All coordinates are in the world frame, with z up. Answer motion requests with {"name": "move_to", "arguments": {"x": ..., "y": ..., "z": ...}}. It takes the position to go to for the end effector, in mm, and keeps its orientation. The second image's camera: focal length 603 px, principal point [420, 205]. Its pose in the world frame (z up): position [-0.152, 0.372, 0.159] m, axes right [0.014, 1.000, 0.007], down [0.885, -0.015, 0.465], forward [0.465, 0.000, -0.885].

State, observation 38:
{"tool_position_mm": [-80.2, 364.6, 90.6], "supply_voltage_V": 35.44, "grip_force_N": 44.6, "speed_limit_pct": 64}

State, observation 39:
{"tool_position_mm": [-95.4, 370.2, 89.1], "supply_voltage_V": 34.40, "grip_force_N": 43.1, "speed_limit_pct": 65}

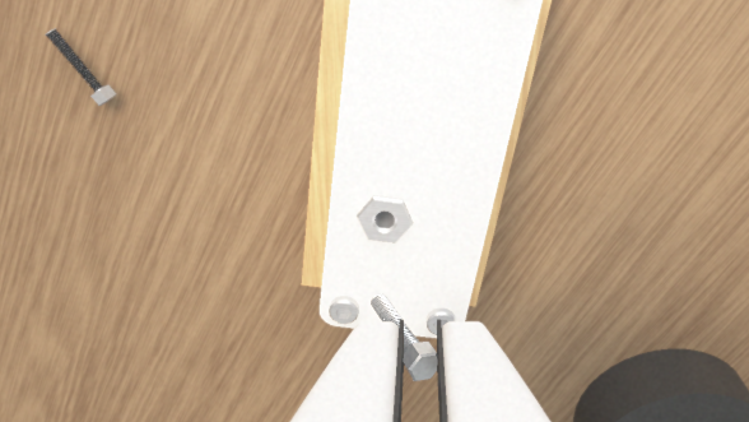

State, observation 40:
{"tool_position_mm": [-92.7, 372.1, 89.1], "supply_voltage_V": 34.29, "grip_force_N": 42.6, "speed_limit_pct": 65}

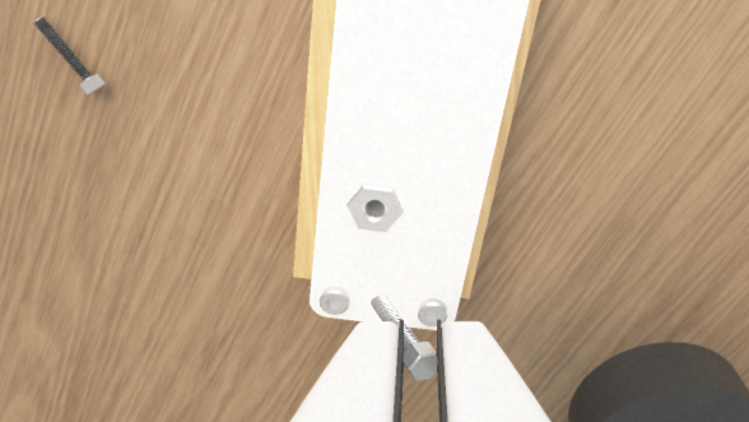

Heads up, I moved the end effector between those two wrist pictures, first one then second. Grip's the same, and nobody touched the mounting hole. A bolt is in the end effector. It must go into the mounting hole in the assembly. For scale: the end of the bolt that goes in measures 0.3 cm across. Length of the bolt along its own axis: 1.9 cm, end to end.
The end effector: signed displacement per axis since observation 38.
[-12.5, 7.5, -1.5]
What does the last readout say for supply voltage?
34.29 V
